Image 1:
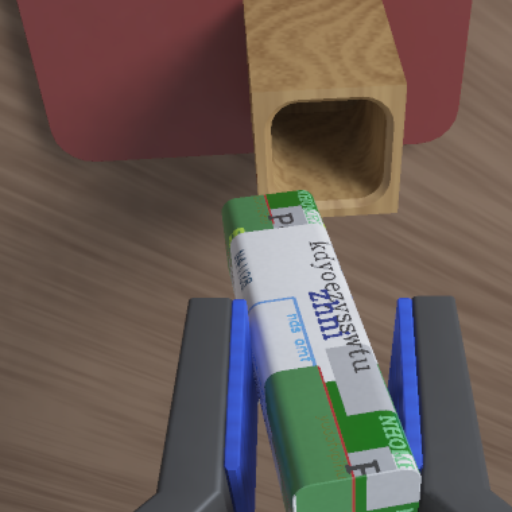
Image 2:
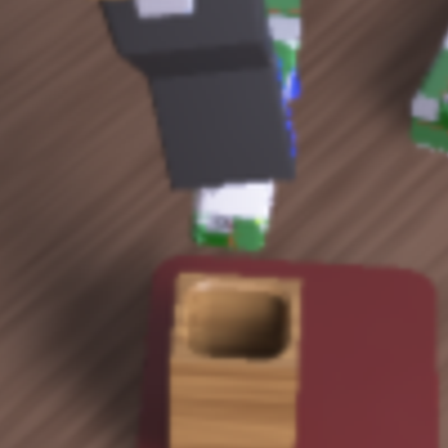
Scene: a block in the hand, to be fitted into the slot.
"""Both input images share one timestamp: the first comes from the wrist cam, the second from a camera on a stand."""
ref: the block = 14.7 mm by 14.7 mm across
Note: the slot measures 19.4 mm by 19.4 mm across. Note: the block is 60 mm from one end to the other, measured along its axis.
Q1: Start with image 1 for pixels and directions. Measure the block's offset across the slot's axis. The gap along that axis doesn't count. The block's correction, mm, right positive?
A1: 11.5 mm
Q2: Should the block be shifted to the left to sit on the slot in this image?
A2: No
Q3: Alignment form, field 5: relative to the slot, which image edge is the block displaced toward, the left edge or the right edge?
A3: Left edge
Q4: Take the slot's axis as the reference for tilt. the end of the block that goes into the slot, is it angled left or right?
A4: left
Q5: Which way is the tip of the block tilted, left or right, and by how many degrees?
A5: Left, 7 degrees
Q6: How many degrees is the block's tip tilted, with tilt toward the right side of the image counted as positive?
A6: -7°
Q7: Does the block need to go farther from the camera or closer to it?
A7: Closer to the camera, by 1.6 mm.
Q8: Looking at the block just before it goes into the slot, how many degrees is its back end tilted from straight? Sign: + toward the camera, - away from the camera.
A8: +5°
